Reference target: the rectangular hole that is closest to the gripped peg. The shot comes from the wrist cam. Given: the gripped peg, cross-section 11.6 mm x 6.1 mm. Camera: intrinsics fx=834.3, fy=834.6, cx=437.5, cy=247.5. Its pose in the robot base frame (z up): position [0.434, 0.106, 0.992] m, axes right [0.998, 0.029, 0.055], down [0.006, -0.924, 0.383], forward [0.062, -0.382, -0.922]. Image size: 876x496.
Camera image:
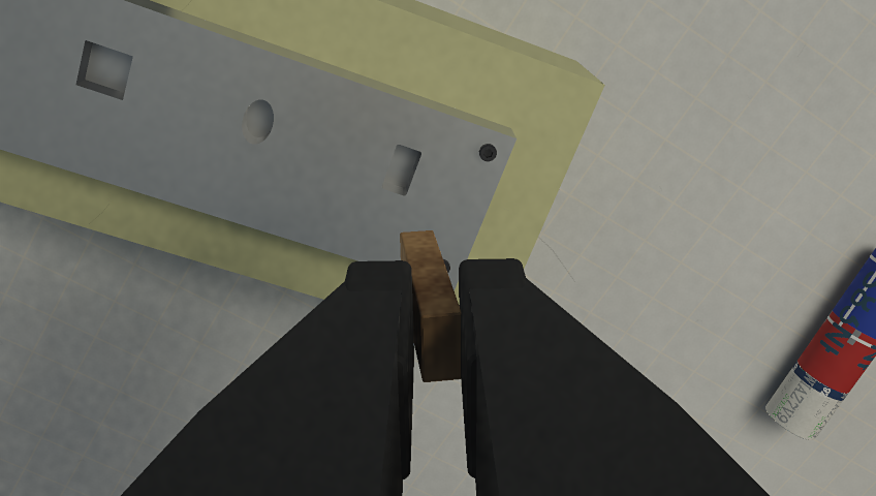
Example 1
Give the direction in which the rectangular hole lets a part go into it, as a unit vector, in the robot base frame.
[0.00, 0.00, -1.00]
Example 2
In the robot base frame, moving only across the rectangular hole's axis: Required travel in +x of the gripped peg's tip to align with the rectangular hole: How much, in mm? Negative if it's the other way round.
-2
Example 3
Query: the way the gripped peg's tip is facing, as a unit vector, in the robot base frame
[-0.09, 0.03, -1.00]
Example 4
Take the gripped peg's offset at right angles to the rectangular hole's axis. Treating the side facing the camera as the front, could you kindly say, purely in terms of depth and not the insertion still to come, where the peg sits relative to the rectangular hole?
In front of it
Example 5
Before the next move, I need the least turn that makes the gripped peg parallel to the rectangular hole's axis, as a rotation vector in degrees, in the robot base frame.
[-2, -5, 0]
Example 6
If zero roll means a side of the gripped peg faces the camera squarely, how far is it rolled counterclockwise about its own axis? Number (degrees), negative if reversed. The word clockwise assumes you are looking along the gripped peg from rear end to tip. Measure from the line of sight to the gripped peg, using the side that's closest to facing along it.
-13
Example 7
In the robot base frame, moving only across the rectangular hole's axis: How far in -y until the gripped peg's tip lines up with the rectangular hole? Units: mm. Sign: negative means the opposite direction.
1
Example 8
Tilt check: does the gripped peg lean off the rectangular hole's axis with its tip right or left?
left
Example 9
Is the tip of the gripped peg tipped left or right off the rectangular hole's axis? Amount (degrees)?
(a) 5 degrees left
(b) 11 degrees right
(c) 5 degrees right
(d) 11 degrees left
a
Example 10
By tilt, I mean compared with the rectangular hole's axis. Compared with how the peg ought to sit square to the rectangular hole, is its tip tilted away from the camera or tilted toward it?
Toward it
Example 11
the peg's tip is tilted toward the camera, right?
yes
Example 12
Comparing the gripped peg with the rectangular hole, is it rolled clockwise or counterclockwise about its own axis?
counterclockwise
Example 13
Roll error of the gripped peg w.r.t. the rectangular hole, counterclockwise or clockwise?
counterclockwise
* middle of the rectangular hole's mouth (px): (401, 170)
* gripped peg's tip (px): (417, 260)
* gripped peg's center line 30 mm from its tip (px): (441, 345)
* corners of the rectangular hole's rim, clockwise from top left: (397, 143), (422, 152), (405, 196), (381, 188)
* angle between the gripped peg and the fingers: 8 degrees
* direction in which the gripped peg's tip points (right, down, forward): [-0.14, -0.41, 0.90]
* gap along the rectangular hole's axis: 58 mm
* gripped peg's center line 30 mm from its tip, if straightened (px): (423, 340)
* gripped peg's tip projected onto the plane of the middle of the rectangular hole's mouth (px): (409, 166)
